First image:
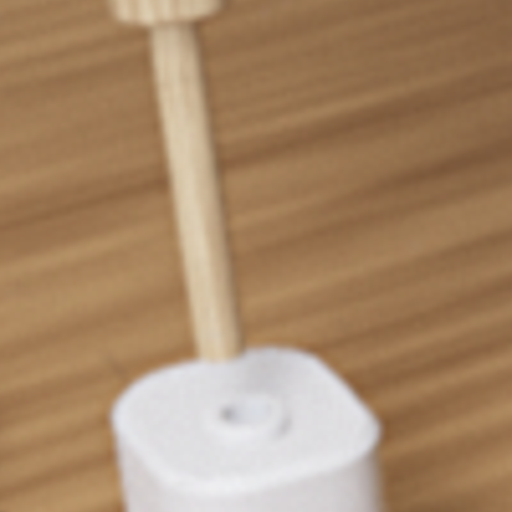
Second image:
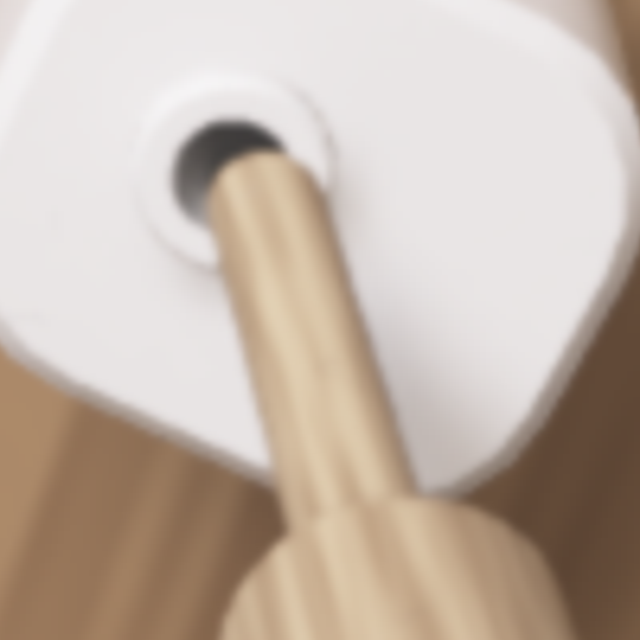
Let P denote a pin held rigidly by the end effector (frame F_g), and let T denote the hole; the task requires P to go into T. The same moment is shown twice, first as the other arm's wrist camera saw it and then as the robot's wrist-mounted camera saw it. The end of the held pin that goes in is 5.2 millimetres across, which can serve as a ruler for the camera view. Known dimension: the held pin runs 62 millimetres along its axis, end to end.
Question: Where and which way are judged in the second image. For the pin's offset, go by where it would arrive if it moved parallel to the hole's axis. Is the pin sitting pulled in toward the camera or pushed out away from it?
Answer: Pulled in toward the camera, 1.1 mm.

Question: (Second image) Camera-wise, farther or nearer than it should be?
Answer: Nearer

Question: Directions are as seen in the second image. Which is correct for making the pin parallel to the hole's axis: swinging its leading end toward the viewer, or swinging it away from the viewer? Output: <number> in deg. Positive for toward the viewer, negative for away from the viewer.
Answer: -5

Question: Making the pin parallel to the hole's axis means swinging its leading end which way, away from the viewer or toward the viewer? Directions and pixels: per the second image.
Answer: Away

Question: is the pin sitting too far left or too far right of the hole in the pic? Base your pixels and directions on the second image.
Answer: too far right
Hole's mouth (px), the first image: (246, 412)
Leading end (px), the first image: (222, 355)
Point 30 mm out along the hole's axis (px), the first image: (216, 162)
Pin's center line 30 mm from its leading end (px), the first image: (183, 86)
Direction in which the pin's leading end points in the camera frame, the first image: [0.08, 0.91, 0.40]
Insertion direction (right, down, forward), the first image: [0.03, 0.85, 0.53]
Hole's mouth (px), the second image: (233, 179)
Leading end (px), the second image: (266, 208)
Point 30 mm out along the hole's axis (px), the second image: (225, 432)
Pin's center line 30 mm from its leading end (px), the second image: (362, 541)
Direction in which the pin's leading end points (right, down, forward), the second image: [-0.16, -0.55, 0.82]
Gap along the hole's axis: 7.2 mm
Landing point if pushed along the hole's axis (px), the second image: (266, 155)
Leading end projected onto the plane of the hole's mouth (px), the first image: (229, 412)

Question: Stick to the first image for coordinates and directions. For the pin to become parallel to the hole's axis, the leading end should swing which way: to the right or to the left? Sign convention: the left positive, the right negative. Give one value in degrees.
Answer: 1
